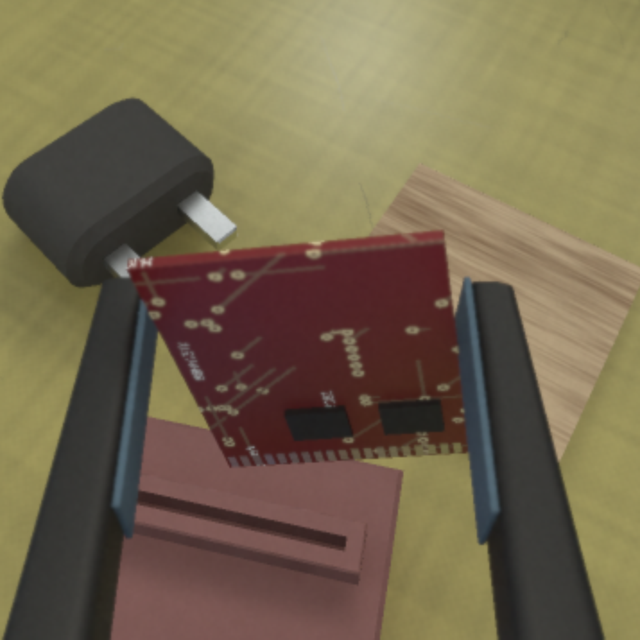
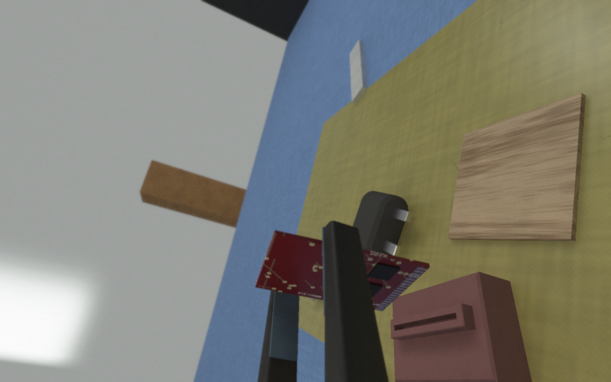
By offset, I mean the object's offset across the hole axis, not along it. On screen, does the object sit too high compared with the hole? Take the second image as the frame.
Yes
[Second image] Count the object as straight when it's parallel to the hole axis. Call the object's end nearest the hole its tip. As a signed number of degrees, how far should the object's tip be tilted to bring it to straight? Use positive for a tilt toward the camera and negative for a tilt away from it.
-10.4°
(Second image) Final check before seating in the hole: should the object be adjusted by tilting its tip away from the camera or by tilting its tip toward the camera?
It should be adjusted by tilting its tip 10.4° away from the camera.
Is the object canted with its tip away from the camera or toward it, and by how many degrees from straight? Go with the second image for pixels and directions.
Tip toward the camera, 10.4°
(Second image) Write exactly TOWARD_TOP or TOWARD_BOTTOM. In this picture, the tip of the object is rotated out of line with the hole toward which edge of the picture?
TOWARD_TOP
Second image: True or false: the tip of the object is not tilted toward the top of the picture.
False
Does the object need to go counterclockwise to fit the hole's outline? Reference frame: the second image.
No
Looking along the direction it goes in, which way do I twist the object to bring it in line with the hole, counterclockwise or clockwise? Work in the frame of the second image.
Twist it 11.3° clockwise.
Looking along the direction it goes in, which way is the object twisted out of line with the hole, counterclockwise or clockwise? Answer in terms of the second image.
It's twisted 11.3° counterclockwise out of line.
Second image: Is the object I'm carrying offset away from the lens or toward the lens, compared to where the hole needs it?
It's offset toward the lens.
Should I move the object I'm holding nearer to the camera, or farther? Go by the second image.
I should move it farther.
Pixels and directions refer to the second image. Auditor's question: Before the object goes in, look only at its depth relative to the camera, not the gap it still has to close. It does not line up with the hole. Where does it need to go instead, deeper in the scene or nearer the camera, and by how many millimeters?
Deeper in the scene, 15.8 mm
